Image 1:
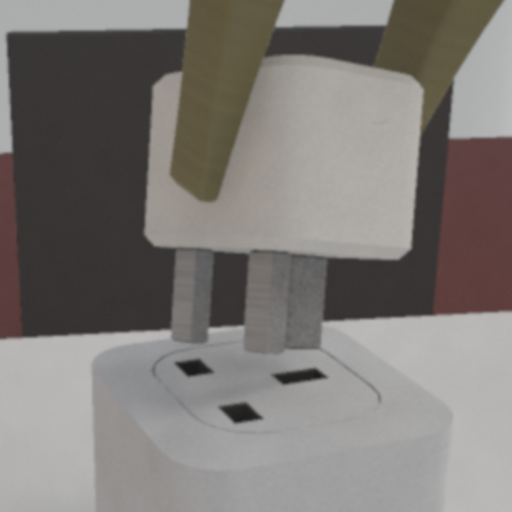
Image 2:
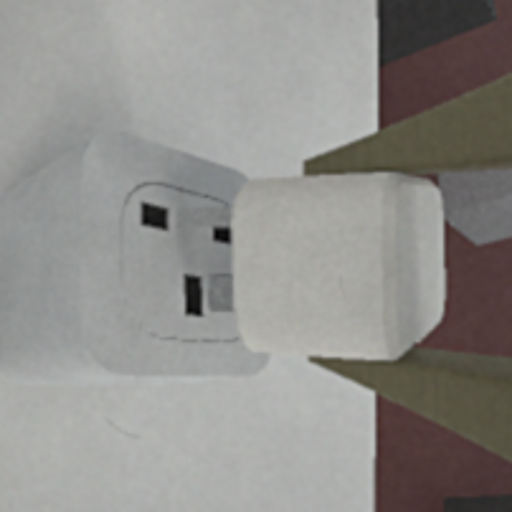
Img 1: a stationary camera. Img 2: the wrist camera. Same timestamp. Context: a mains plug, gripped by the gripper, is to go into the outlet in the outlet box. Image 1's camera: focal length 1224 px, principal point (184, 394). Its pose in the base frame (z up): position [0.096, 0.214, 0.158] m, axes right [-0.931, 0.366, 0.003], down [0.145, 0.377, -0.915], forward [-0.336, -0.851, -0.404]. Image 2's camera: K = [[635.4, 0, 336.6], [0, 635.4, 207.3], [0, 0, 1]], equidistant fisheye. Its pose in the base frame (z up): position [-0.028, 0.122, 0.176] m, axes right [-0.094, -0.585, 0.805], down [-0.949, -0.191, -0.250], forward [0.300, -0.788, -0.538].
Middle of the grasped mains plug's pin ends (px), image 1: (266, 348)
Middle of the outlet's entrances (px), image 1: (263, 381)
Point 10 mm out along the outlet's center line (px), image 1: (265, 331)
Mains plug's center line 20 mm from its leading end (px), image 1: (273, 238)
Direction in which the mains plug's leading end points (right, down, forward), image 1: [-0.06, 0.99, 0.10]
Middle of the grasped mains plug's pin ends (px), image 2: (211, 259)
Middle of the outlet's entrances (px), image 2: (192, 263)
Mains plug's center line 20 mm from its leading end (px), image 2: (291, 260)
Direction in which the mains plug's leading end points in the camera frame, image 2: [-0.94, 0.03, 0.35]
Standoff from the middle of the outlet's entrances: 0.0067 m
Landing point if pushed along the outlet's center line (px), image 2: (192, 265)
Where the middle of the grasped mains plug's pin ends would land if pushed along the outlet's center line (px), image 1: (264, 381)
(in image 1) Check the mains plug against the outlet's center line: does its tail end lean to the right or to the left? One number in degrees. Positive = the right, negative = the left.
+2
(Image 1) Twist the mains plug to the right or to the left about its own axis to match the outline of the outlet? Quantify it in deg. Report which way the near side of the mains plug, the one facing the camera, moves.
Left, 13°
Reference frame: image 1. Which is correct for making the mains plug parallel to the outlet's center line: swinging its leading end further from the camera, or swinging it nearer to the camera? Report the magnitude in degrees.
Further, 18°
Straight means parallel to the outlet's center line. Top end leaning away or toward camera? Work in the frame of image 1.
away
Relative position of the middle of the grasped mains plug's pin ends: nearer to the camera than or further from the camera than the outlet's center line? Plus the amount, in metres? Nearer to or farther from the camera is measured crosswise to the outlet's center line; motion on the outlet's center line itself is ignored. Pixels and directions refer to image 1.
0.0000 m
